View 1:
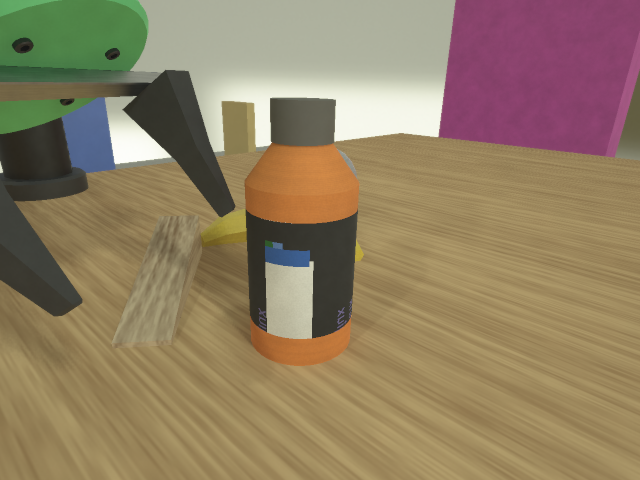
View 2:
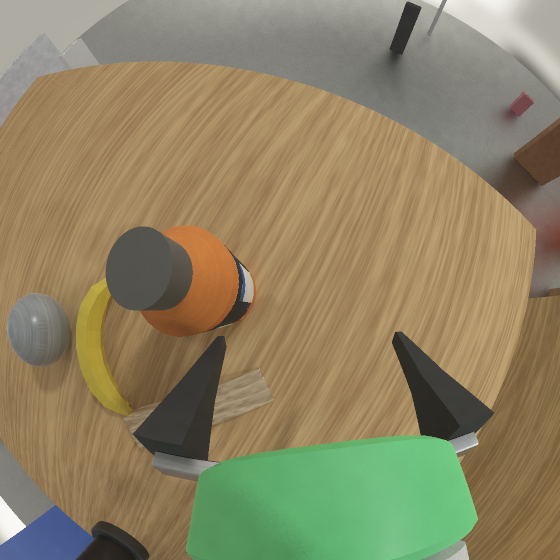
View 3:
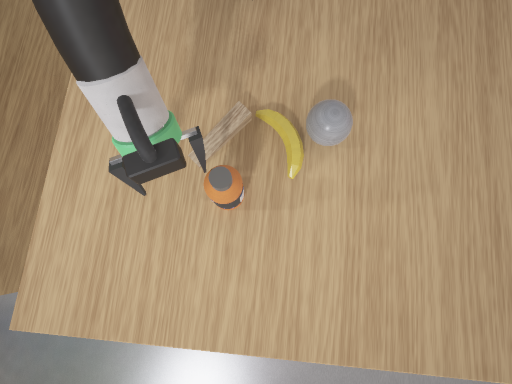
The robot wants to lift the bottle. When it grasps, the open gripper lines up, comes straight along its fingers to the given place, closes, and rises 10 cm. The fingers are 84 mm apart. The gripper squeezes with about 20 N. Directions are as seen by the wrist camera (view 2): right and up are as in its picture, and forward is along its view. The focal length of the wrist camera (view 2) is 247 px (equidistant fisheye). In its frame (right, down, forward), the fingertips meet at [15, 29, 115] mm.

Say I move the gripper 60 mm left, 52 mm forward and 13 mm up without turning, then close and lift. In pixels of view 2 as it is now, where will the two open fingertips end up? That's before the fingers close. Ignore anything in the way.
[163, 302] and [276, 303]

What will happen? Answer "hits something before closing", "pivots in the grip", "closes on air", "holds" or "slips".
holds

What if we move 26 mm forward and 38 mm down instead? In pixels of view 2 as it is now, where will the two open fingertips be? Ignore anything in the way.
[237, 389] and [370, 385]

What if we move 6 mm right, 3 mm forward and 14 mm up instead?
[238, 311] and [403, 308]
